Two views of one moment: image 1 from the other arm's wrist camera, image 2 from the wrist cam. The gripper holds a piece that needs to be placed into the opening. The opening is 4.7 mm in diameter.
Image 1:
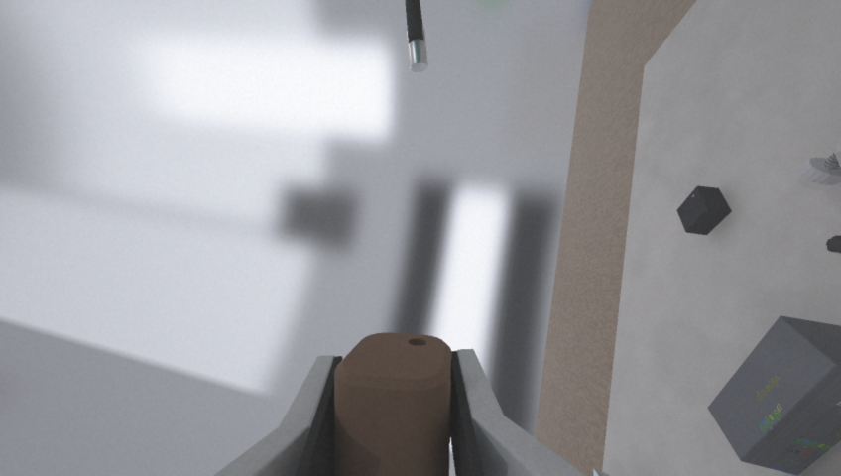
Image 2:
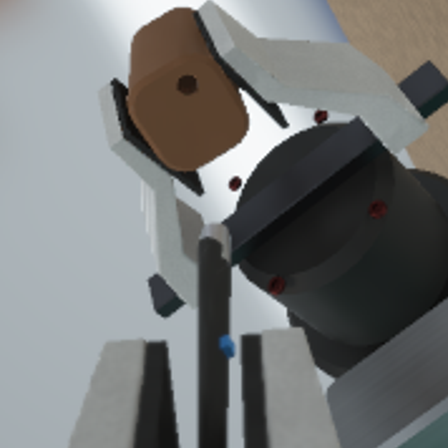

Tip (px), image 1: (419, 67)
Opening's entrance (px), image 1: (417, 341)
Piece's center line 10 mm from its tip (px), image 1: (414, 23)
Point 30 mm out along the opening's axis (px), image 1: (419, 217)
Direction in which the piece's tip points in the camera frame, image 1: [0.10, 0.99, 0.03]
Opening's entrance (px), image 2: (188, 85)
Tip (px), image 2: (215, 234)
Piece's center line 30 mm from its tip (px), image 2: (213, 390)
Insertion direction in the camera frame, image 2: [-0.15, -0.29, 0.95]
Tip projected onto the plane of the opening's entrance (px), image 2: (189, 91)
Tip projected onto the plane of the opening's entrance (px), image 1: (415, 343)

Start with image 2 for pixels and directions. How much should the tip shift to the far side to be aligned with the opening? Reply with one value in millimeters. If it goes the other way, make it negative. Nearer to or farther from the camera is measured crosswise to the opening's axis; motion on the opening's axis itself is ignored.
-1.5

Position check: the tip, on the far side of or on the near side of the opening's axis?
Far side

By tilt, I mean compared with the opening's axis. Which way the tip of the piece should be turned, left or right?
It should be turned to the left.

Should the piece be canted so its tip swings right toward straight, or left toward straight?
Left

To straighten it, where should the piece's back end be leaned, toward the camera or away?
It should be leaned toward the camera.

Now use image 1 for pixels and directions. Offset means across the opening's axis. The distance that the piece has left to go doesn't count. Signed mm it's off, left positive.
0.7 mm

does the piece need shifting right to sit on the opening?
yes

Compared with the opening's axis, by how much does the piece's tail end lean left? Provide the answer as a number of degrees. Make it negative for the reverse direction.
7

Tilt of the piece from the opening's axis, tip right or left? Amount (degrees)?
Right, 7°
